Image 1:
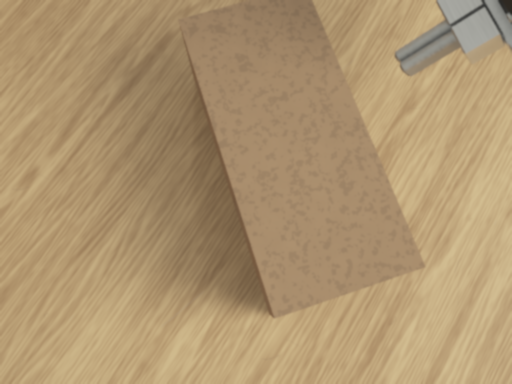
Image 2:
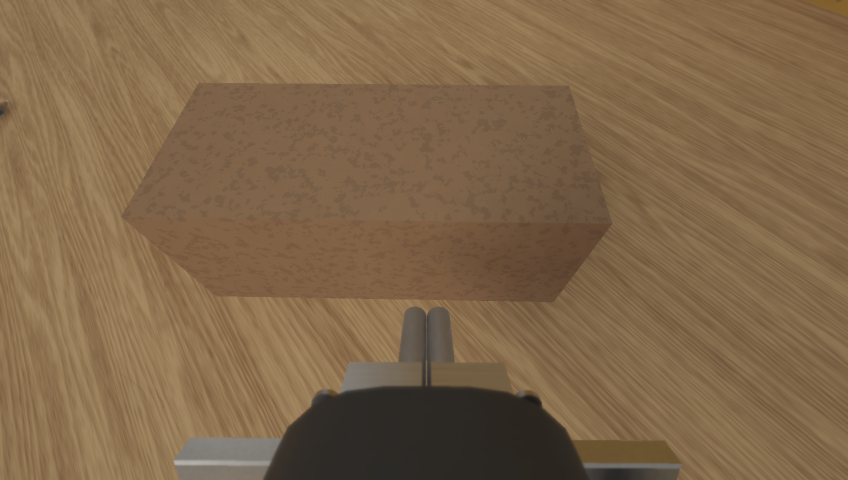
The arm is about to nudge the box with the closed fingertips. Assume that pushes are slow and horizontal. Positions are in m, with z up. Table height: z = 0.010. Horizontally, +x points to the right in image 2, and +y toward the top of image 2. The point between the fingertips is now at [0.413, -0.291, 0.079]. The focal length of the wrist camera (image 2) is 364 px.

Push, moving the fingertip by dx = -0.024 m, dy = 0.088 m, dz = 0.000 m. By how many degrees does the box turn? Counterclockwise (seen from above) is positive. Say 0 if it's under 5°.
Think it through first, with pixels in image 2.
The push goes from [426, 327] to [374, 145].
In image 2, it goes mostly up.
The center of mass is at [383, 196]. Projected to the push's height, it's at [376, 154].
The push's line passes through the center of mass.
Pushing up, through the center of mass, slides it with almost no turn.
Answer: 0

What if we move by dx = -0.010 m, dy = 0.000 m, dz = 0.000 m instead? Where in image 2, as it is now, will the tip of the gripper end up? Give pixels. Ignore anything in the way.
[397, 327]

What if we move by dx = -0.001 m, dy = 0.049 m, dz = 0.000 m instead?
[424, 211]
